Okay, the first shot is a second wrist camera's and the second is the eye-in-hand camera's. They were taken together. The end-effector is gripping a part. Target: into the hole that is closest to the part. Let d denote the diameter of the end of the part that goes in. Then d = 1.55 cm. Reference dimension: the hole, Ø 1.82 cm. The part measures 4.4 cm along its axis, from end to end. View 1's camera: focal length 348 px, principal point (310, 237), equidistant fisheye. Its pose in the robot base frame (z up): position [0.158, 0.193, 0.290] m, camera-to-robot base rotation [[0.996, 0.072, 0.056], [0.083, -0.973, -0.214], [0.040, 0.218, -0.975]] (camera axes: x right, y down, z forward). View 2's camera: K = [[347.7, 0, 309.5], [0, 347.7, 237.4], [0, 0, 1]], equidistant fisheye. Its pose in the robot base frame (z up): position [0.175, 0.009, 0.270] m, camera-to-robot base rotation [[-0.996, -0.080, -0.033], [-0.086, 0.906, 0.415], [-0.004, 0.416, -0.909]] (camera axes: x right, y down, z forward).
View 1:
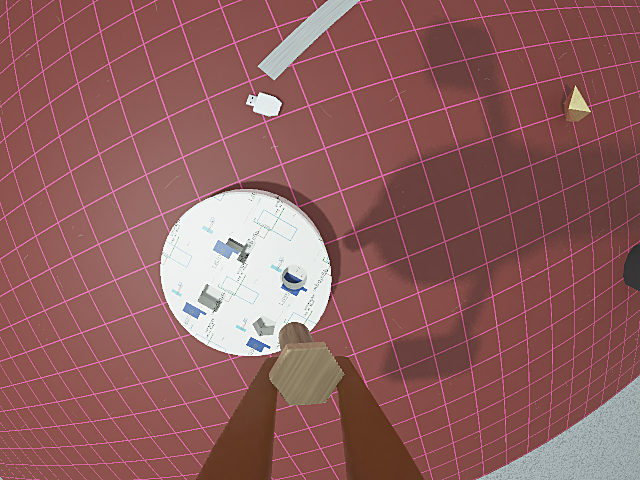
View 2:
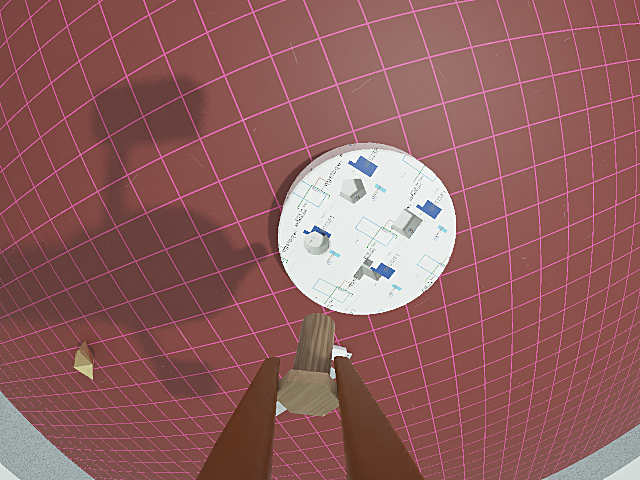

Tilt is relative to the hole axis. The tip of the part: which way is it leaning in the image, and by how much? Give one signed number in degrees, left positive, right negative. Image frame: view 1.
7°
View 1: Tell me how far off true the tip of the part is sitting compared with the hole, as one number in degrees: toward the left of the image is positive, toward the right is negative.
7°
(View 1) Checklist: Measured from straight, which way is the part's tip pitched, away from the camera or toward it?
The tip is pitched 7° away from the camera.
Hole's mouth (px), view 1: (294, 278)
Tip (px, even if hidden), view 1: (293, 335)
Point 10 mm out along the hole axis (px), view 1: (294, 282)
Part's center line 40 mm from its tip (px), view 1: (306, 373)
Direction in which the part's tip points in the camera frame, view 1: [-0.16, -0.09, 0.98]
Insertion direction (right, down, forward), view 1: [-0.04, -0.22, 0.98]
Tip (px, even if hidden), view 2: (319, 321)
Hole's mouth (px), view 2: (316, 244)
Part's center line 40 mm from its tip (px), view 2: (308, 392)
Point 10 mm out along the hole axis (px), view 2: (316, 250)
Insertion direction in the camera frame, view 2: [0.00, -0.42, 0.91]
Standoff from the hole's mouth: 85 mm
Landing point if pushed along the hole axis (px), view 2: (316, 244)
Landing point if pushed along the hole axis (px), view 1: (294, 278)
